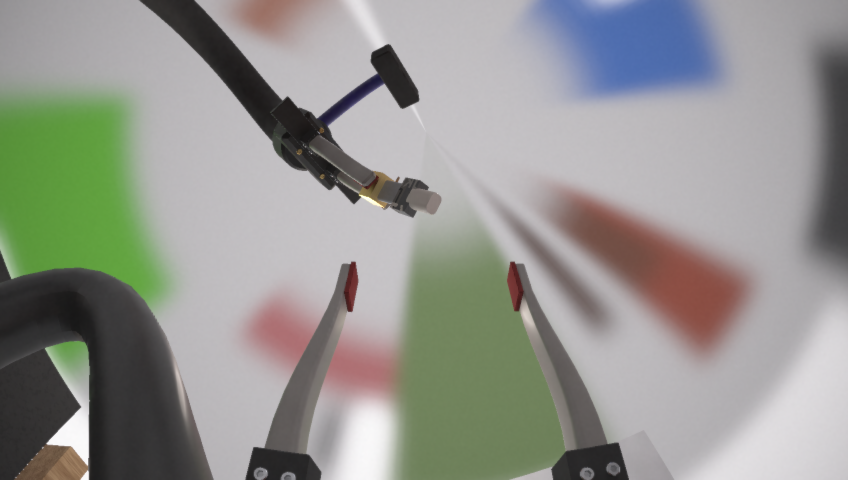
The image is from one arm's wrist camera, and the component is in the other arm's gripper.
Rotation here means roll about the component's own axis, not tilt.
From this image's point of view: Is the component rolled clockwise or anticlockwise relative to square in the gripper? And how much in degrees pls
Anticlockwise, 13°
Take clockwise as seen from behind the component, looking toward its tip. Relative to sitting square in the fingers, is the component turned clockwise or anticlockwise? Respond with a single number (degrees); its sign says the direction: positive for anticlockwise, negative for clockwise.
-13
